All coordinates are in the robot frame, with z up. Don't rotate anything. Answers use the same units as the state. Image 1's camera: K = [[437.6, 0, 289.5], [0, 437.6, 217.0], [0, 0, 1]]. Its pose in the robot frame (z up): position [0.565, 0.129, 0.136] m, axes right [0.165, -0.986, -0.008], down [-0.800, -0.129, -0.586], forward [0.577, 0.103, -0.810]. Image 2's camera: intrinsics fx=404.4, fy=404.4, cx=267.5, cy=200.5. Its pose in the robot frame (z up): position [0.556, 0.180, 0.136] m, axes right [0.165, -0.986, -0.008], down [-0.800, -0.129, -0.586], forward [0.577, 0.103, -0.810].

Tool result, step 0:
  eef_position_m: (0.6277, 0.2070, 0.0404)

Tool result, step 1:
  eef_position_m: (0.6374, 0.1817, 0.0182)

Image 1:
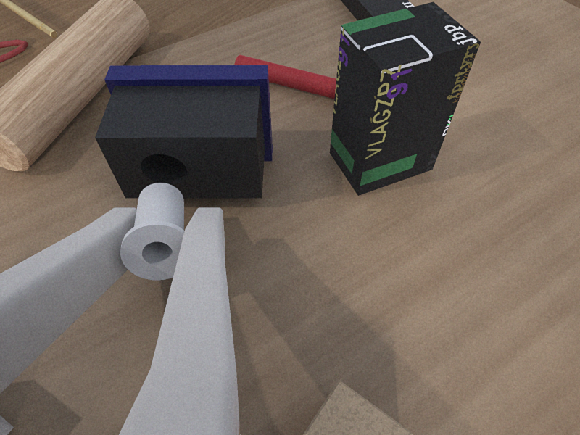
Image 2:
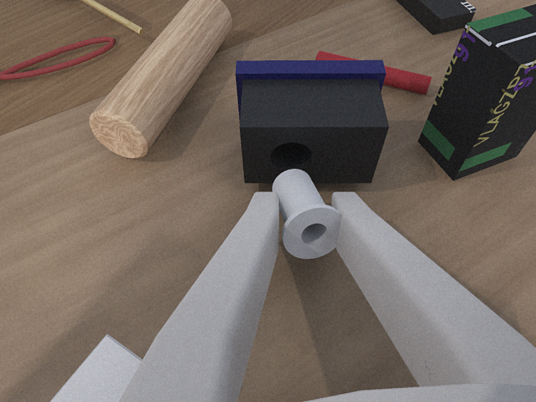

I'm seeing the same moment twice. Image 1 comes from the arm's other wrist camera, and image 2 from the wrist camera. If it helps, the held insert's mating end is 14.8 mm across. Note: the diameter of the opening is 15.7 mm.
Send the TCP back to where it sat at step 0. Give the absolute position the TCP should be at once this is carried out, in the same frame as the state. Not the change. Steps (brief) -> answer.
Now at (0.6374, 0.1817, 0.0182)
Move by (-0.0097, 0.0253, 0.0222)
x: 0.6374 - 0.0097 = 0.6277
y: 0.1817 + 0.0253 = 0.2070
z: 0.0182 + 0.0222 = 0.0404
=> (0.6277, 0.2070, 0.0404)
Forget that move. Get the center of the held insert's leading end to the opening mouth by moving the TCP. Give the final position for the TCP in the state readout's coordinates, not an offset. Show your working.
Now at (0.6374, 0.1817, 0.0182)
Move by (0.0108, 0.0017, 0.0038)
x: 0.6374 + 0.0108 = 0.6482
y: 0.1817 + 0.0017 = 0.1834
z: 0.0182 + 0.0038 = 0.0220
=> (0.6482, 0.1834, 0.0220)
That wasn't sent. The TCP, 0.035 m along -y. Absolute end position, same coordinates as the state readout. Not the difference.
(0.6374, 0.1467, 0.0182)
